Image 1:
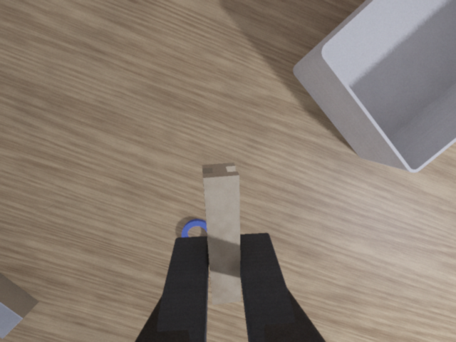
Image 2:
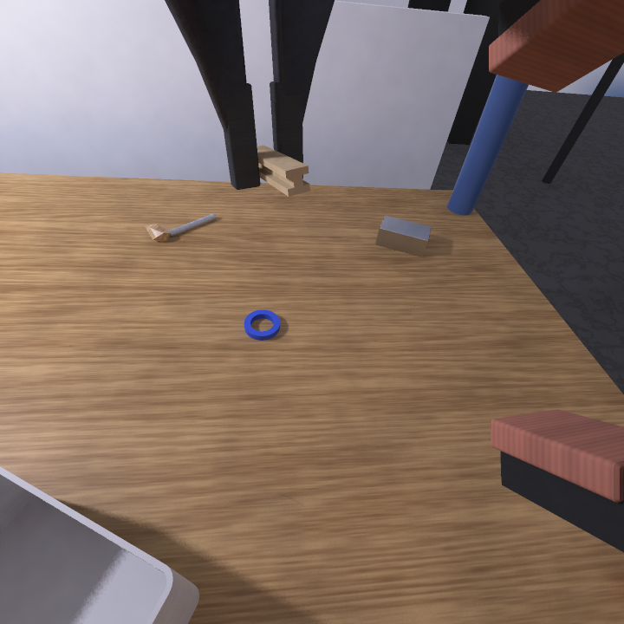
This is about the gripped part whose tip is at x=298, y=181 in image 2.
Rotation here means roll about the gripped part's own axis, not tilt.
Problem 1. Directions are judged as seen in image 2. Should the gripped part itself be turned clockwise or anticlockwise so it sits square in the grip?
Clockwise

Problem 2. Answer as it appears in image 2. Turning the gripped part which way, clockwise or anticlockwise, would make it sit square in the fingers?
Clockwise
